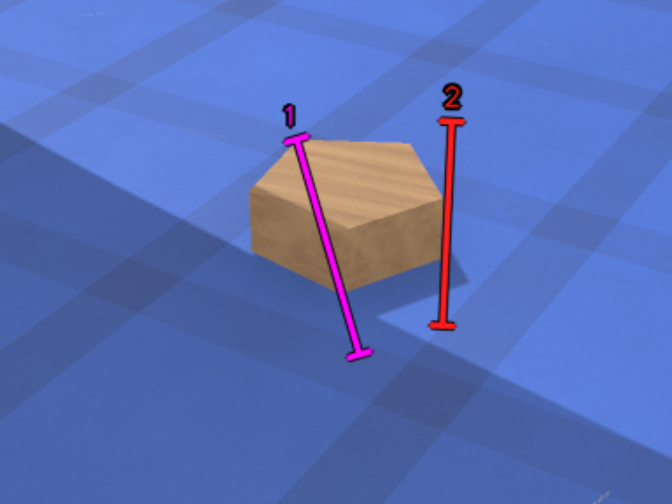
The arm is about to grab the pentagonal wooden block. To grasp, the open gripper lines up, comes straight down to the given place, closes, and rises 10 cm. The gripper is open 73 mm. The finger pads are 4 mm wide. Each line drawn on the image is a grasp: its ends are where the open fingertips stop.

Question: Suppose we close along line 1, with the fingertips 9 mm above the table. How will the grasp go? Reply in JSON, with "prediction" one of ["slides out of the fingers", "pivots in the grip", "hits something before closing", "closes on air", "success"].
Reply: {"prediction": "success"}
